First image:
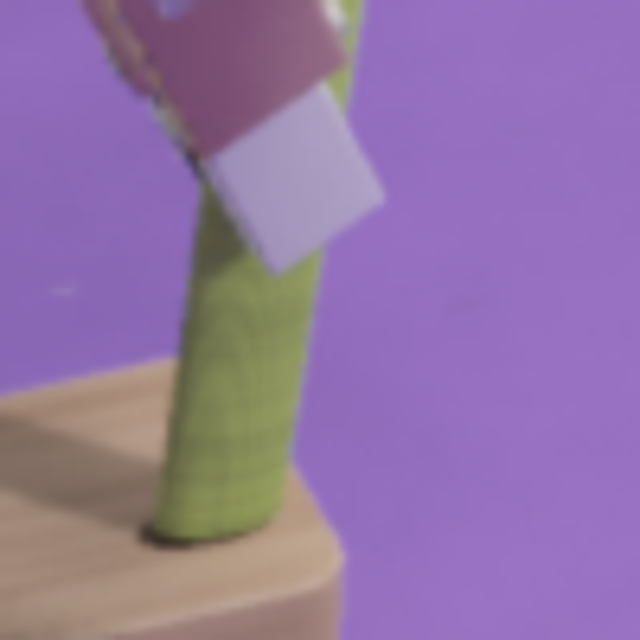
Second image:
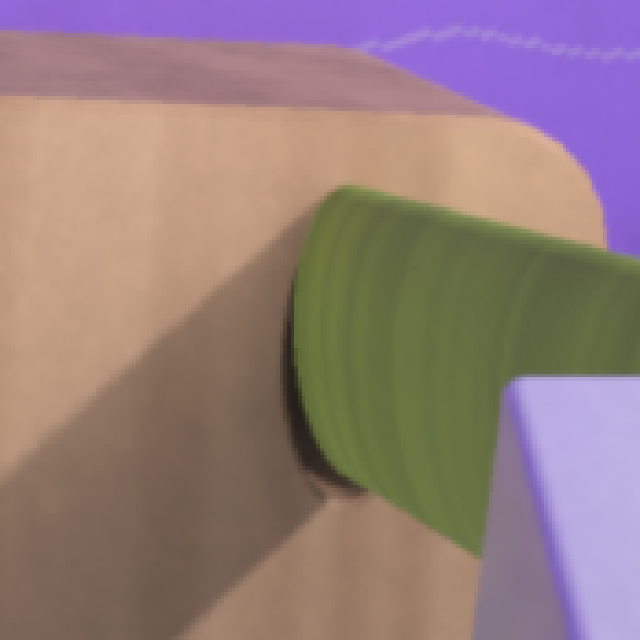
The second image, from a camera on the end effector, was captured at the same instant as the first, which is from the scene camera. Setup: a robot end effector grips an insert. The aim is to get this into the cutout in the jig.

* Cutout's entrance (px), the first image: (204, 524)
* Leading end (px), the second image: (354, 330)
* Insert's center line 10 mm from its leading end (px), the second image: (422, 360)
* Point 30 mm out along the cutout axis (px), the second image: (537, 534)

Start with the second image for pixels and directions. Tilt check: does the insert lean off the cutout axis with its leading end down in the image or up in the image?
Down

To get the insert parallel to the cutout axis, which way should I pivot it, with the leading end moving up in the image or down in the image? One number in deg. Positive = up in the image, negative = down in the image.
5
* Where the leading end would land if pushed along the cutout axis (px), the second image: (350, 326)
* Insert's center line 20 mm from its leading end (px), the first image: (238, 380)
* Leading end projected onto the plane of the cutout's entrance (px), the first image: (218, 520)

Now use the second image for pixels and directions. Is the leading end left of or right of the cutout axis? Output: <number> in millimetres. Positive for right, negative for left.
0.0

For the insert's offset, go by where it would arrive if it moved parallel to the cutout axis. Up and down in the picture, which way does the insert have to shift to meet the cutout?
Down
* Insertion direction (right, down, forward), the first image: [0.03, 0.67, 0.75]
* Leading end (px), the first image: (218, 514)
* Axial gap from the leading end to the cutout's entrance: 0.9 mm
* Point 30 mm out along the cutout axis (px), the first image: (204, 313)

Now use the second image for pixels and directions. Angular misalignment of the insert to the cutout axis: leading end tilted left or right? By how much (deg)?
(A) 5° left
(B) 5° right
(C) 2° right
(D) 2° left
A
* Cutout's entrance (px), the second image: (351, 356)

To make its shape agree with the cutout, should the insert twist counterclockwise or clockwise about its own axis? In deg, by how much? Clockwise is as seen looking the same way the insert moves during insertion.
3° clockwise

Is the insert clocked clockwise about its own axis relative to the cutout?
No
